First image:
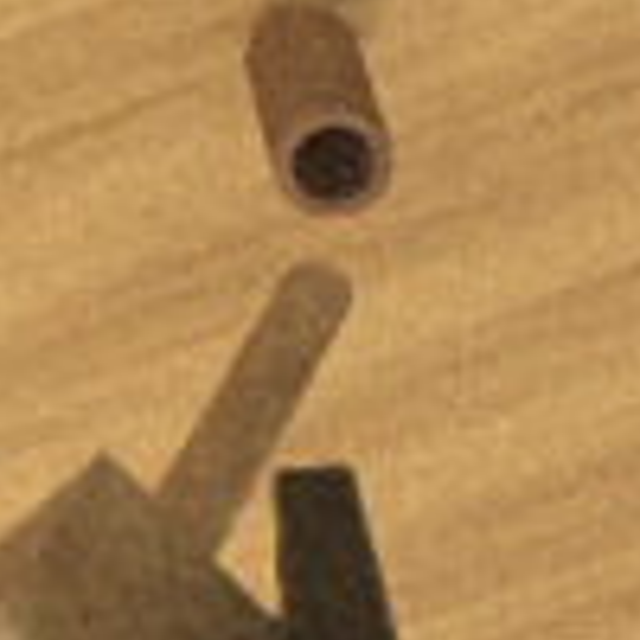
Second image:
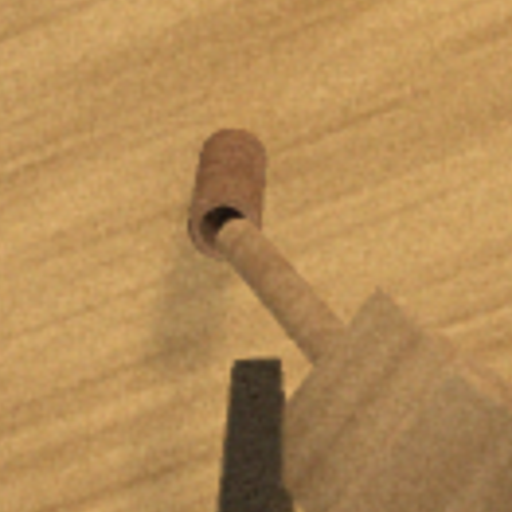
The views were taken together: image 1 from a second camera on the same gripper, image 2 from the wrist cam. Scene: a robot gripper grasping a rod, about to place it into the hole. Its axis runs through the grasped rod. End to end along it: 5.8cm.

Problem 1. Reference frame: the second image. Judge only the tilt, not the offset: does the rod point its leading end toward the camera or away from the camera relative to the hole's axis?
Away
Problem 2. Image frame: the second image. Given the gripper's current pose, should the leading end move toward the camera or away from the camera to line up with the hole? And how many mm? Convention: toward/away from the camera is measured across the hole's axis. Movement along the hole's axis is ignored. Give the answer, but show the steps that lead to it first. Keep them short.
The second image: leading end at x=238, y=239, hole at x=224, y=228
The first image: leading end at x=316, y=292, hole at x=333, y=164
Let g be the gap along the axis, d the offset away from the second image's camera, and s the offset to the right in the second image
s ≈ 1.6 mm
In the second image it looks 0.9 mm out along the axis: 0.41 g + 0.91 d - 0.01 s = 0.9
In the first image it looks 7.2 mm out along the axis: 0.39 g - 0.84 d - 0.39 s = 7.2
Solving: g = 11.3 mm, d = -4.1 mm
So: 4.1 mm away
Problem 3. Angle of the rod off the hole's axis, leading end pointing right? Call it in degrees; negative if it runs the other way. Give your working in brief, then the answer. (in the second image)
Leading end at x=238, y=239
50 mm back along its center line: x=420, y=452
If it were straight, that would be at x=208, y=497
The difference has a component of 205.6 px right
At about 12.63 px/mm, that's 205.6 / 12.63 = 16.3 mm
Its rear end leans asin(16.3 / 50) = 19° that way, so its leading end points left
So: -19
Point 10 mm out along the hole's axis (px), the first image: x=351, y=224
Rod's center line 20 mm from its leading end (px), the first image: x=230, y=443
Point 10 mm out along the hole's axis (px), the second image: x=219, y=267
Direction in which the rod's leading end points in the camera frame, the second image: [-0.27, -0.28, 0.92]
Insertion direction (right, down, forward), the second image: [0.06, -0.35, 0.93]
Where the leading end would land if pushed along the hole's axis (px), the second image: x=243, y=195
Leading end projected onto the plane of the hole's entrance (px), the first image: x=297, y=220
